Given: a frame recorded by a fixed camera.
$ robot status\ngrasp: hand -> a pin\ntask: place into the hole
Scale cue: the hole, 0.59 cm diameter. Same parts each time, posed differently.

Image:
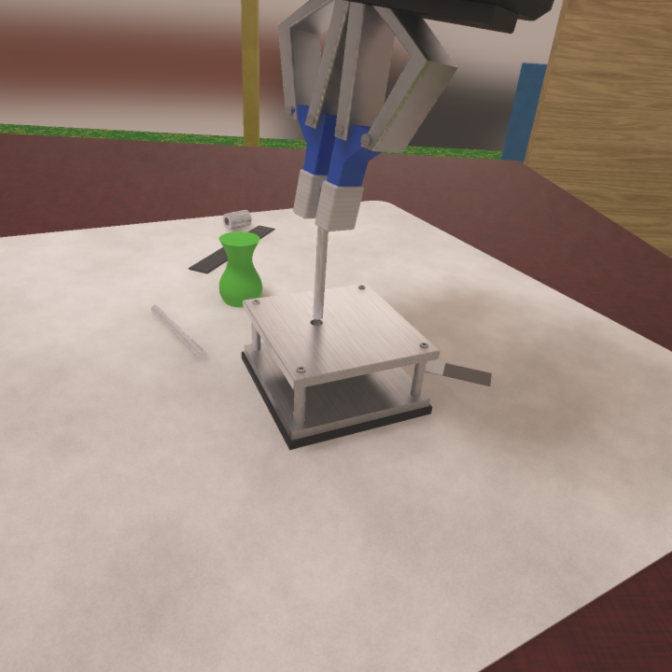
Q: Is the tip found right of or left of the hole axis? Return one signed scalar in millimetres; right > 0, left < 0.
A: 0
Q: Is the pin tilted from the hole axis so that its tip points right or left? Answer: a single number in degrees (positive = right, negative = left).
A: -0.1
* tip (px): (317, 317)
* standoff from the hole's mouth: 2 mm

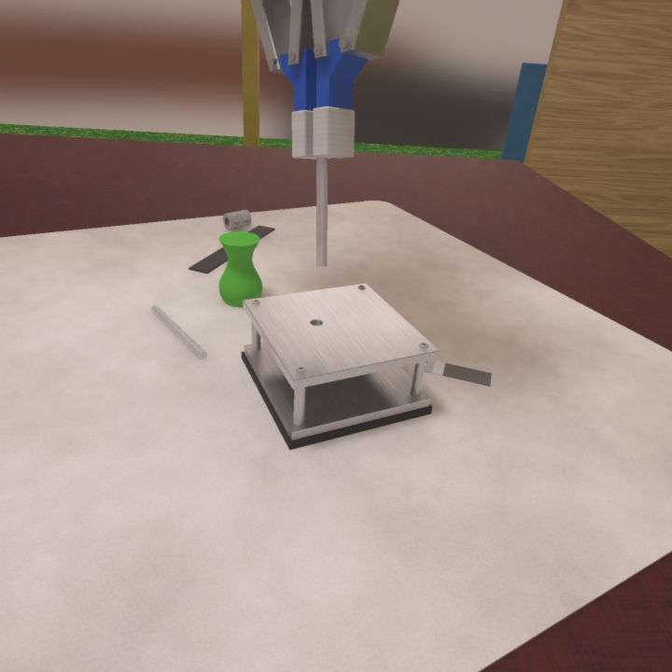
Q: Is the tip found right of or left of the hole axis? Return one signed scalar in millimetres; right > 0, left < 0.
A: +1
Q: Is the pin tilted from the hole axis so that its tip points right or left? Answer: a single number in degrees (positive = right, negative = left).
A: +3.2
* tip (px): (321, 265)
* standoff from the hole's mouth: 29 mm

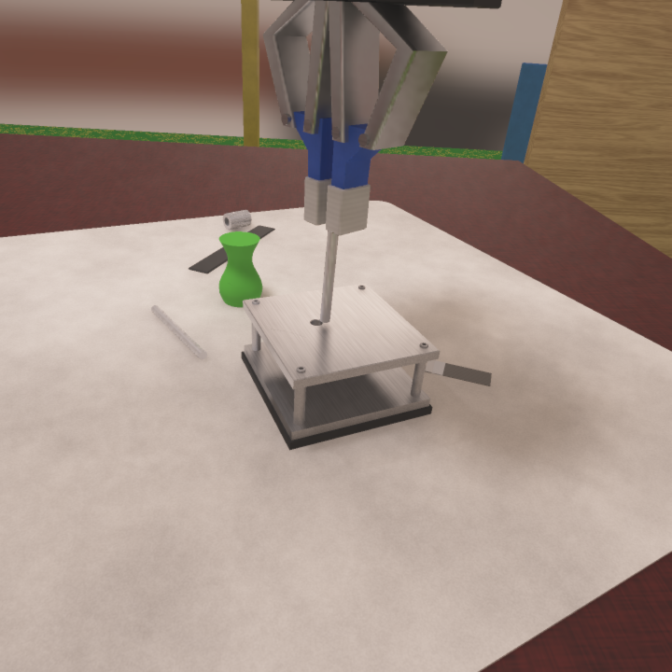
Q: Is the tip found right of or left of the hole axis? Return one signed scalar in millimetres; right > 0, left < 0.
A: +4
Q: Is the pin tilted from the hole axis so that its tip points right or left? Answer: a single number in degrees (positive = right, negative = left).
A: -1.5
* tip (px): (324, 320)
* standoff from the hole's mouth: 2 mm

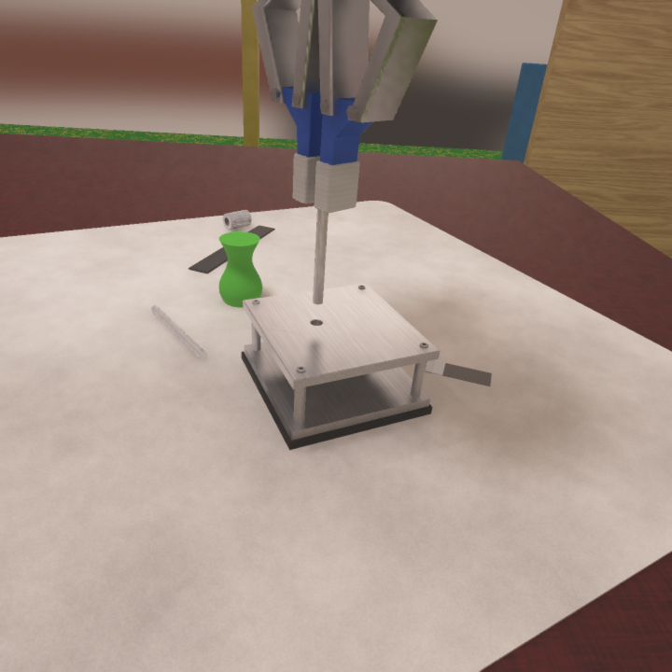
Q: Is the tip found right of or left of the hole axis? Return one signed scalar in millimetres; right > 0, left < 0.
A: 0
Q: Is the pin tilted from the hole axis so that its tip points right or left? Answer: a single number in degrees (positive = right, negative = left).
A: 0.0
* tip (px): (317, 302)
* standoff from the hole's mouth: 11 mm

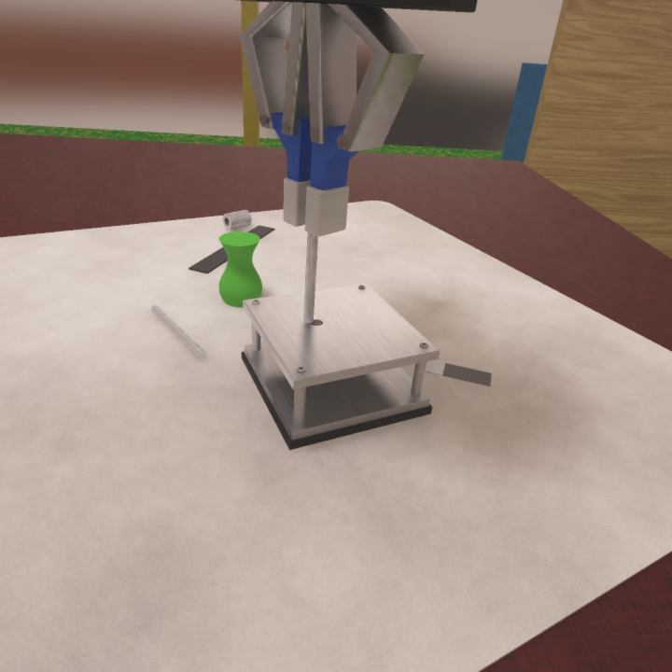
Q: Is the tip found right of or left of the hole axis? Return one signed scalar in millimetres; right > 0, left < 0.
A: -4
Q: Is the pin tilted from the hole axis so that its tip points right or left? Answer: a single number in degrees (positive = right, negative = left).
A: -0.3
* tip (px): (308, 320)
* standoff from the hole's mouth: 1 mm

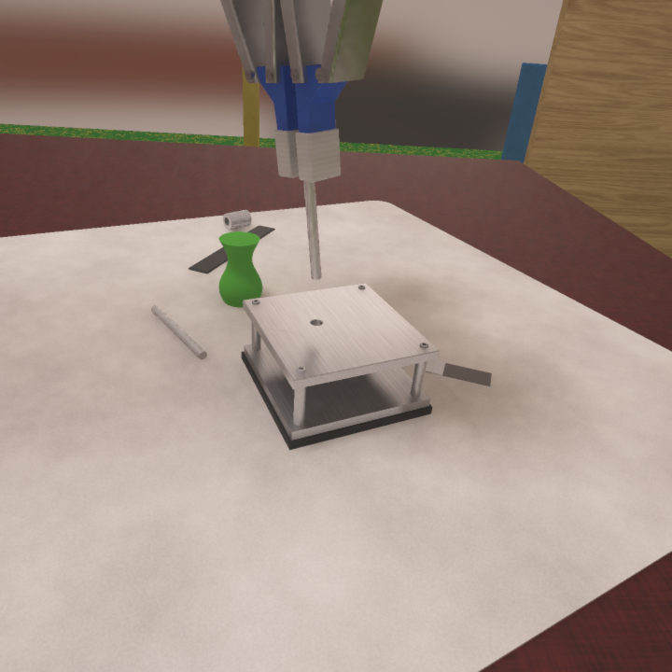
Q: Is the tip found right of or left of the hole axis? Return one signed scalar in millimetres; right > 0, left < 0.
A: -1
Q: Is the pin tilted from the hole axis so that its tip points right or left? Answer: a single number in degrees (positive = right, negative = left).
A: +6.9
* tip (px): (316, 277)
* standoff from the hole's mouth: 21 mm

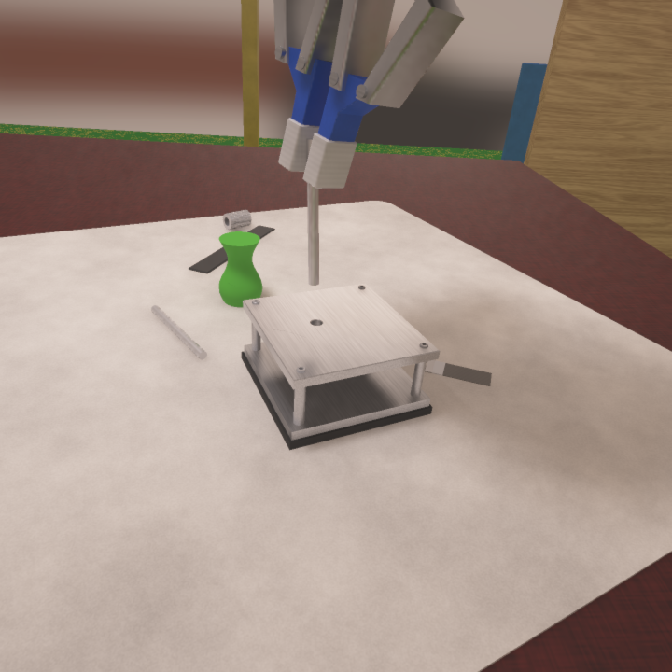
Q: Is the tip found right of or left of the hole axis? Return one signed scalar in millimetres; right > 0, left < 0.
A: -2
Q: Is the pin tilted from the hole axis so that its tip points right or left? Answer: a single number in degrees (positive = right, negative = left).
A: +3.3
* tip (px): (313, 283)
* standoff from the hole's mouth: 22 mm

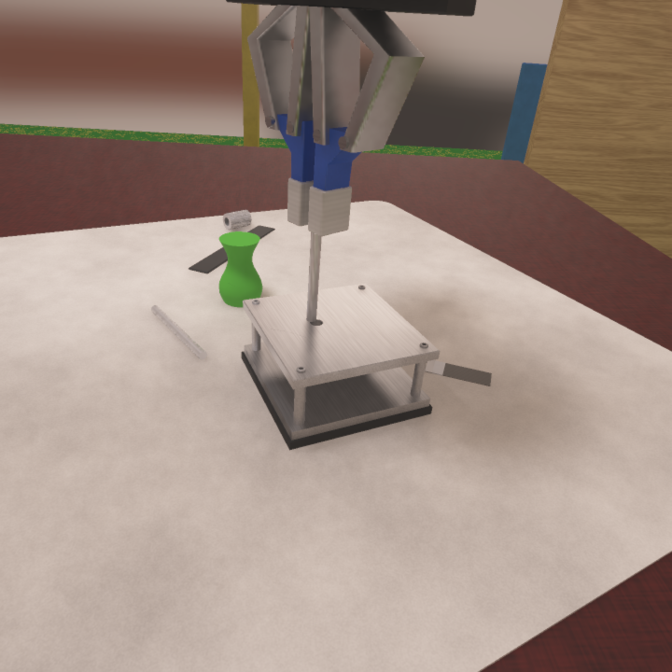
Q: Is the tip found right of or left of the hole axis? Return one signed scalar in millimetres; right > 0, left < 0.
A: -3
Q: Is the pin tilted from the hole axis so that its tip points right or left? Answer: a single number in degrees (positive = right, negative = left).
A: -0.4
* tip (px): (311, 319)
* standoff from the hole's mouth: 0 mm
